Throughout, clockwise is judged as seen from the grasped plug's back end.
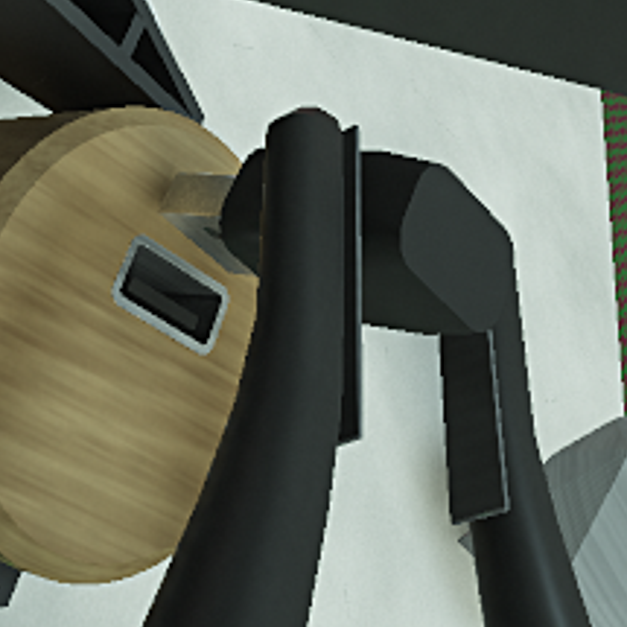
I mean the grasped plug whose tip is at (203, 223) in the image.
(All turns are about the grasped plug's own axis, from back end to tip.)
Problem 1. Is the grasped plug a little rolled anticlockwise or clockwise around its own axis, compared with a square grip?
Clockwise
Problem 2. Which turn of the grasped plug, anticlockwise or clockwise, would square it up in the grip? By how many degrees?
8° anticlockwise
